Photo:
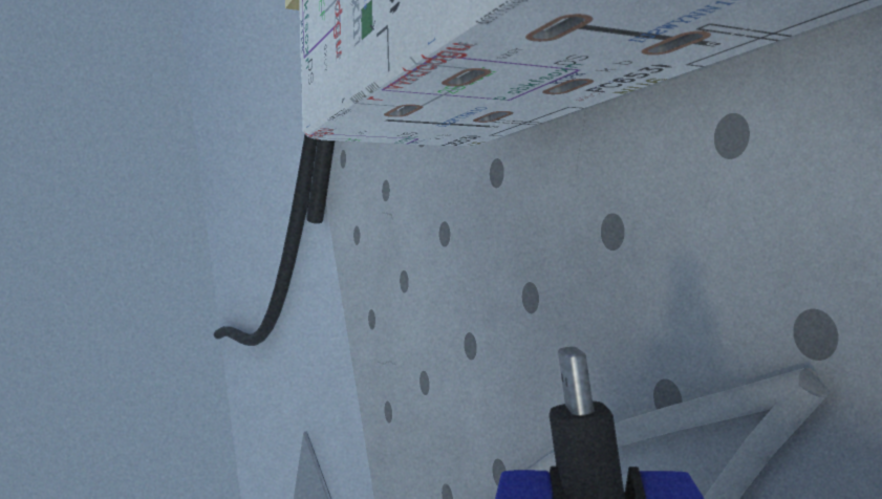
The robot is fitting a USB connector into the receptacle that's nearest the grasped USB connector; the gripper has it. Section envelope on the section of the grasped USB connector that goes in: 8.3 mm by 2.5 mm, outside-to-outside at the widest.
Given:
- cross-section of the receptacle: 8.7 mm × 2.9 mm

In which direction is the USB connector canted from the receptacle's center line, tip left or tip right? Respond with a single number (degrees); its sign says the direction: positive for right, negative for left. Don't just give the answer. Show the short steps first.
Tip at (571, 350)
10 mm back along its center line: (583, 435)
If it were straight, that would be at (574, 436)
The difference has a component of 8.6 px right
At about 8.65 px/mm, that's 8.6 / 8.65 = 1.0 mm
Its rear end leans asin(1.0 / 10) = 6° that way, so its tip points left
So: -6
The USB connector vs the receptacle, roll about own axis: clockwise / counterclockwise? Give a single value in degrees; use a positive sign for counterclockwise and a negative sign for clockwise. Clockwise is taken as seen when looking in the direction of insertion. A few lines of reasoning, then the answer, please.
Across its tip, its midline runs from (560, 351) to (581, 349)
Matched to the receptacle, that would run from (562, 352) to (579, 348)
So it's rolled about 27° counterclockwise
So: 27
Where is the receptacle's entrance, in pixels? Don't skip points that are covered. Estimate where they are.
(558, 28)
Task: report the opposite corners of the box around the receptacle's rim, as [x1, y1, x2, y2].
[532, 16, 585, 39]
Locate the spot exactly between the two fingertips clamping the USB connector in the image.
(590, 490)
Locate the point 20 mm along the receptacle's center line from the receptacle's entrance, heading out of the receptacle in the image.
(564, 194)
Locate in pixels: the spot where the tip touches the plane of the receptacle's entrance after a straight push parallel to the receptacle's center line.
(558, 28)
